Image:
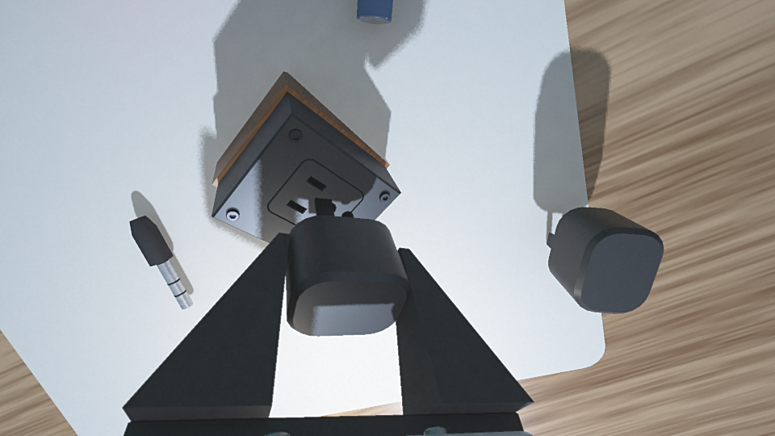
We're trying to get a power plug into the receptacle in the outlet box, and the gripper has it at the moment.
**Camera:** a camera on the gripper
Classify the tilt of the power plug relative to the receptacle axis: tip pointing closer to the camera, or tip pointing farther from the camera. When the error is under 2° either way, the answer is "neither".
Closer

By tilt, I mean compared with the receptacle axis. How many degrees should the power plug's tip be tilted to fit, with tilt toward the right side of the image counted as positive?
-3.1°

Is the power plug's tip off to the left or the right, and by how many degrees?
The right, 3.1°

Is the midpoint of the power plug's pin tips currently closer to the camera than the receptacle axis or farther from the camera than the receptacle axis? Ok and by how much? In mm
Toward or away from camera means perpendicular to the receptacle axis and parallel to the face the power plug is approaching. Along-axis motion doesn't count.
Farther, 4.1 mm

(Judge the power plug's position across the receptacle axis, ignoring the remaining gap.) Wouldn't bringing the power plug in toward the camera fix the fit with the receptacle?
Yes

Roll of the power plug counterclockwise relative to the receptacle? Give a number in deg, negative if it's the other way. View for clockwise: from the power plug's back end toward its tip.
28.2

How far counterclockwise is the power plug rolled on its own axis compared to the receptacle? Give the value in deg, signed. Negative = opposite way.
28.2

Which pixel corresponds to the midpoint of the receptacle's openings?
(317, 201)

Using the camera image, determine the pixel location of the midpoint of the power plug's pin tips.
(332, 213)

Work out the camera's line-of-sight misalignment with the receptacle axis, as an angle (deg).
33.2°

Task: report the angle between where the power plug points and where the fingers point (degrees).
10.3°

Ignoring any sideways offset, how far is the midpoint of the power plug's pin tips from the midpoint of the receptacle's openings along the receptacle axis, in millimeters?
4.8 mm

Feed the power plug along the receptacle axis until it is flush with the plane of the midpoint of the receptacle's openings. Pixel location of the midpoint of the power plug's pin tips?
(330, 207)
